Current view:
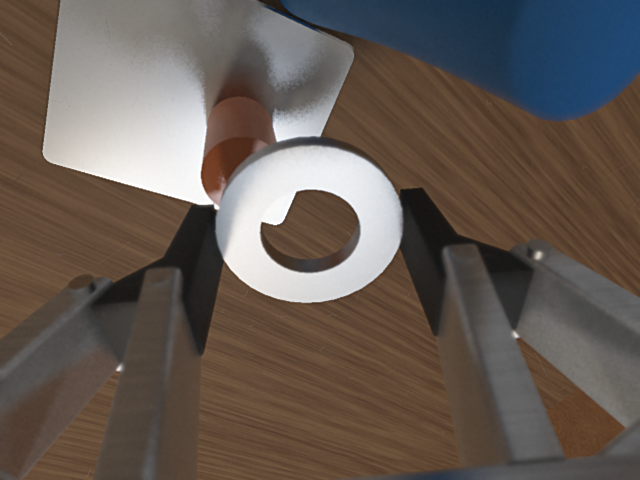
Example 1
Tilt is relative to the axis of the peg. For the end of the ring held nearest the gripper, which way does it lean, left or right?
left
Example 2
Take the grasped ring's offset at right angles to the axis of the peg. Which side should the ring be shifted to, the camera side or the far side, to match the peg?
The camera side, 6.3 mm.
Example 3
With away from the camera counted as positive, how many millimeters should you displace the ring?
-6.3 mm
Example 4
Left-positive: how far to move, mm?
16.4 mm
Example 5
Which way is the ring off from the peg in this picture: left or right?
right
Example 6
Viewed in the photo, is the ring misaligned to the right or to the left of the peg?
Right
